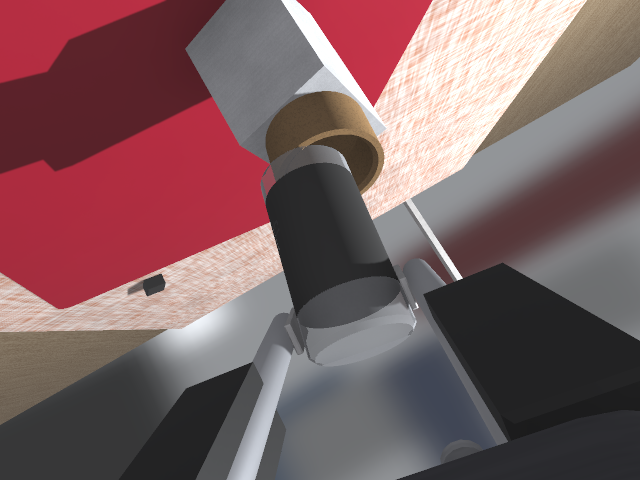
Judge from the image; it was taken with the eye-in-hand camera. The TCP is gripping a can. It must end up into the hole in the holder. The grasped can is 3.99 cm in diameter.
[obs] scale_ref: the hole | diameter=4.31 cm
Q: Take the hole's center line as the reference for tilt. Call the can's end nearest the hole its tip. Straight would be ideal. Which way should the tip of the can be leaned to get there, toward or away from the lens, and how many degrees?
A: Away from the lens, 2°
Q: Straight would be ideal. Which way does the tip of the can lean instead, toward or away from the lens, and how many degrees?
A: Toward the lens, 2°
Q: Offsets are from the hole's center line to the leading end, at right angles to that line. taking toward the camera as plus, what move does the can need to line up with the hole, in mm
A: -10.5 mm
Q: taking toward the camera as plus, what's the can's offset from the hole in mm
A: +10.5 mm
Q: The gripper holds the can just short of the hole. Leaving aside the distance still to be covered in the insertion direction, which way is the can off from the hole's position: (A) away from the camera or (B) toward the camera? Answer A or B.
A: B
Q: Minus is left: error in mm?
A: -12.4 mm
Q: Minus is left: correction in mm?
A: 12.4 mm
